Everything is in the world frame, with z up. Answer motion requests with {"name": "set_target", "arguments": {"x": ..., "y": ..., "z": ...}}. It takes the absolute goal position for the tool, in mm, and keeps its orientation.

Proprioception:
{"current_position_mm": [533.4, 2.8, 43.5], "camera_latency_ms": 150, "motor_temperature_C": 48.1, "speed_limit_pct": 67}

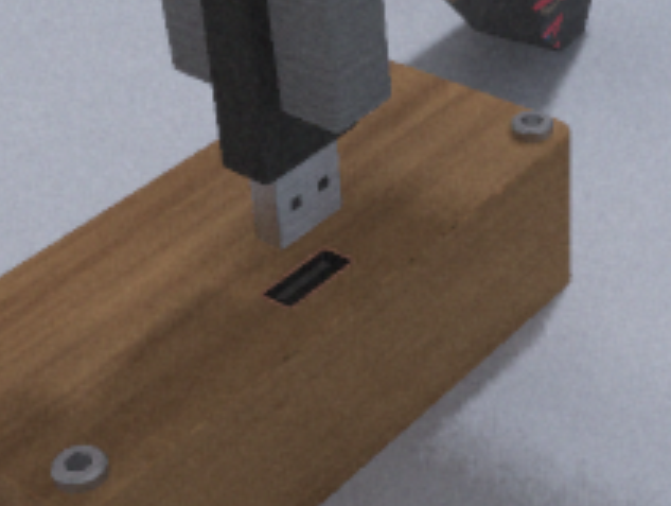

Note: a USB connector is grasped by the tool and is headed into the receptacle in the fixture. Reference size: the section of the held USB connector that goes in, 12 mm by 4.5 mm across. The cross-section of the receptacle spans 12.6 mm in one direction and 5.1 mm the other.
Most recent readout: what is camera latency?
150 ms
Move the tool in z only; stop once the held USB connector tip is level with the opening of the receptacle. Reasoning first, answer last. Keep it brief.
Now at [533.4, 2.8, 43.5]
Move by [0.0, 0.0, -9.0]
x: 533.4 + 0.0 = 533.4
y: 2.8 + 0.0 = 2.8
z: 43.5 - 9.0 = 34.5
So: {"name": "set_target", "arguments": {"x": 533.4, "y": 2.8, "z": 34.5}}
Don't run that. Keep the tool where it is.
{"name": "set_target", "arguments": {"x": 533.4, "y": 2.8, "z": 43.5}}
